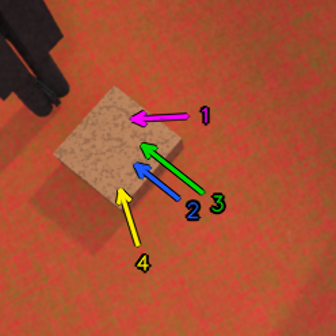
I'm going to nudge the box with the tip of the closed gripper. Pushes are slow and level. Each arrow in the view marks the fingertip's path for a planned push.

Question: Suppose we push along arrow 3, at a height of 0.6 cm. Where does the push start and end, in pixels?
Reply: From (202, 192) to (143, 145)

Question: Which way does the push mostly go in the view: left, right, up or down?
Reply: left

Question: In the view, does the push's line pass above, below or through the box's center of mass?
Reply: Above it

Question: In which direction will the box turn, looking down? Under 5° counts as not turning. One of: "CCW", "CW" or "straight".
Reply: CCW
